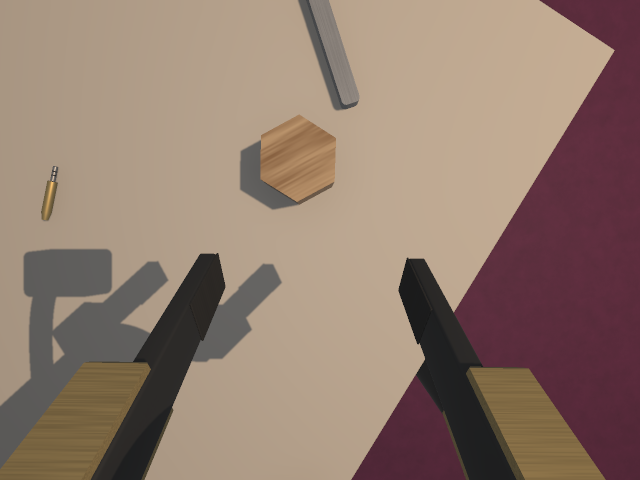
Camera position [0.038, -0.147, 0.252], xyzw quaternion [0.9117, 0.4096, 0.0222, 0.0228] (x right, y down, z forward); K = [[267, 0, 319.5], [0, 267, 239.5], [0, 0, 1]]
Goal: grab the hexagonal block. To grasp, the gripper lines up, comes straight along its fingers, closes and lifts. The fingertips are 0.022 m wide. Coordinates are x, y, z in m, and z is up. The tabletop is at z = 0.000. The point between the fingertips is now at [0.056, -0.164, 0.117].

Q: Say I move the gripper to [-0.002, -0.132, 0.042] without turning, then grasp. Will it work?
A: No

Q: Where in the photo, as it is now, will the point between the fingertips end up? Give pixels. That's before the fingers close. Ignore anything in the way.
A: [295, 172]

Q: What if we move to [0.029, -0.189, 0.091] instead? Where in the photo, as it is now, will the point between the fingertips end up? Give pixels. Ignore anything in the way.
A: [251, 258]

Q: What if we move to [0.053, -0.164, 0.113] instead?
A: [308, 266]

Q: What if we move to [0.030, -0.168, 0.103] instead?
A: [276, 237]

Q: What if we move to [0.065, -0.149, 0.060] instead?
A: [337, 253]
